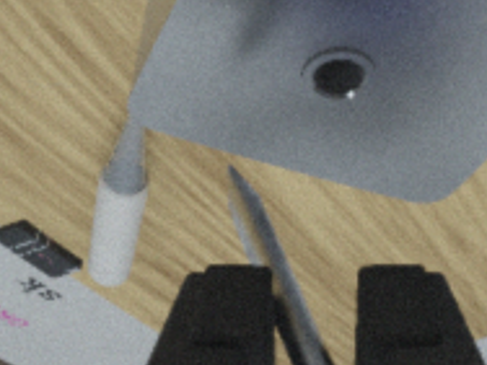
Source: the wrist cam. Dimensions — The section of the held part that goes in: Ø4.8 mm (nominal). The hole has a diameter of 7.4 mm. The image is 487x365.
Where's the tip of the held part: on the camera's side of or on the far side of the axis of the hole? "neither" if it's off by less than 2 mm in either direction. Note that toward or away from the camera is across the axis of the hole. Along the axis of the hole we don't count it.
Far side

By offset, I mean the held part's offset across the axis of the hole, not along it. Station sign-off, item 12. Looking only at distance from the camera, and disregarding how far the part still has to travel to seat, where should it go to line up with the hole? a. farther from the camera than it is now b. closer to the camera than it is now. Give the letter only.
b

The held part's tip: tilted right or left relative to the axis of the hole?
Left

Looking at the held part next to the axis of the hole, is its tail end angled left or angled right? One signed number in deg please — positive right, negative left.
+19
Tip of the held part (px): (229, 165)
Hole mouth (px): (339, 79)
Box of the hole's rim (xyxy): [313, 61, 364, 97]
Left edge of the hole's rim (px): (313, 80)
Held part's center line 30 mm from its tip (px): (305, 347)
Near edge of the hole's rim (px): (340, 61)
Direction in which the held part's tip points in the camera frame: [-0.37, -0.60, 0.71]

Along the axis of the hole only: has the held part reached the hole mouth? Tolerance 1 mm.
No
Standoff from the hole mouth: 9.6 mm
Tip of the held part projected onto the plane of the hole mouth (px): (231, 115)
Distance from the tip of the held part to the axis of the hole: 17.6 mm
